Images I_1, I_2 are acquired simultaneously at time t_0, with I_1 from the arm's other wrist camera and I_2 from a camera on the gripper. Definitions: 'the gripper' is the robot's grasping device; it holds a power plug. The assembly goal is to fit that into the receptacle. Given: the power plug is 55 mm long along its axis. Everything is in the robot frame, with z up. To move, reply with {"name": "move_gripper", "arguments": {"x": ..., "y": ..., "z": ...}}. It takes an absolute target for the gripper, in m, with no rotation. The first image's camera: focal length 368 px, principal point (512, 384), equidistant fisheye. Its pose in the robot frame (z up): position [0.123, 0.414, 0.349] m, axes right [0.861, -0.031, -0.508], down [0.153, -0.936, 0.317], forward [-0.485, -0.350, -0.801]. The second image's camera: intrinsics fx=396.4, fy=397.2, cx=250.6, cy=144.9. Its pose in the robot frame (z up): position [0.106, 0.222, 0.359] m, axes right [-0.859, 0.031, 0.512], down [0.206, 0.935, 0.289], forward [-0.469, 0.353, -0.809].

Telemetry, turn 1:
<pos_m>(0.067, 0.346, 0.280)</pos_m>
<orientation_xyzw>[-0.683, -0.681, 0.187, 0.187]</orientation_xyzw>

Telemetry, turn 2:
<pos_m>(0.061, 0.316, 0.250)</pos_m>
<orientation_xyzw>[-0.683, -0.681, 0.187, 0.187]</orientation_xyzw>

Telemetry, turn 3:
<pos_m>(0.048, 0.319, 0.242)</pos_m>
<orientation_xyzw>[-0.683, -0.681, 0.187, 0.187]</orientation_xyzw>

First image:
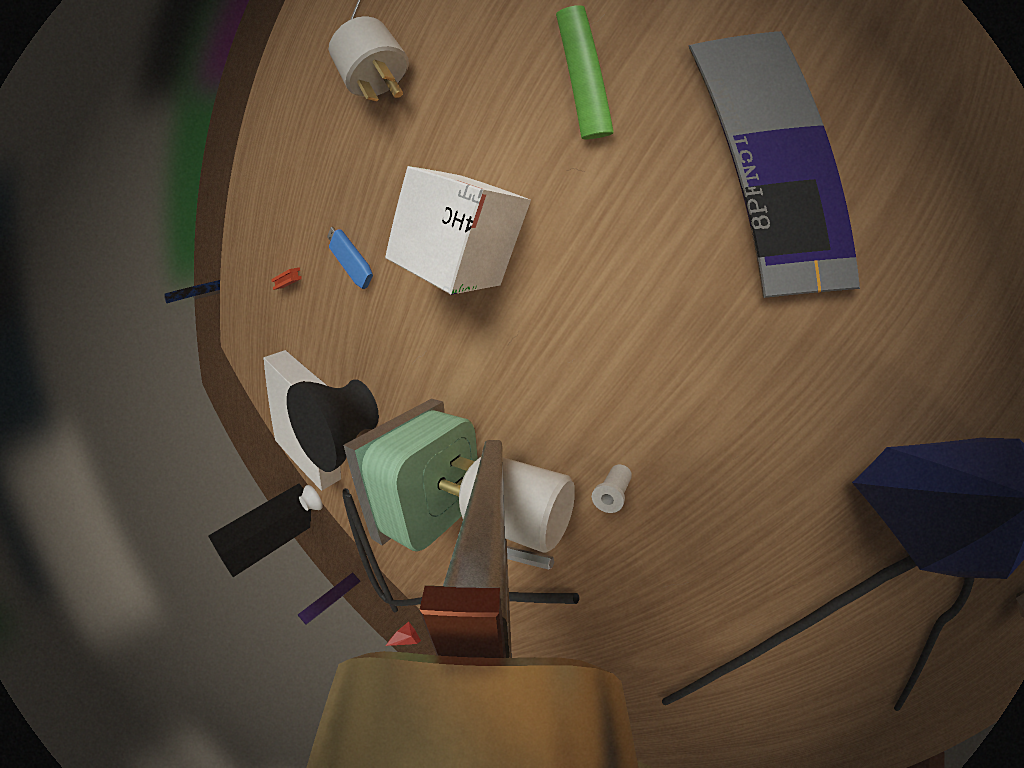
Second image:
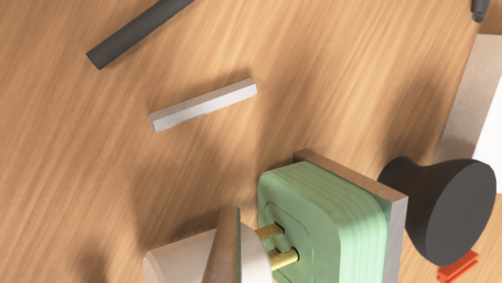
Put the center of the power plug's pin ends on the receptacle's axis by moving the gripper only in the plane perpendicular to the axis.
{"name": "move_gripper", "arguments": {"x": 0.048, "y": 0.319, "z": 0.242}}
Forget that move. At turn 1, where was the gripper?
(0.067, 0.346, 0.280)
